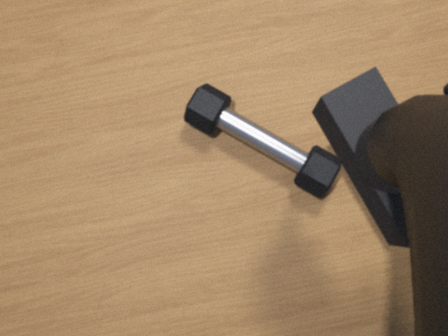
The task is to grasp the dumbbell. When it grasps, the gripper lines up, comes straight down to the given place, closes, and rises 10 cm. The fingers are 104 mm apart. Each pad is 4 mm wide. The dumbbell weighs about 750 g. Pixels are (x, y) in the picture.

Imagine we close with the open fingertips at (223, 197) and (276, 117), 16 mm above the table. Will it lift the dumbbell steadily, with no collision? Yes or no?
Yes
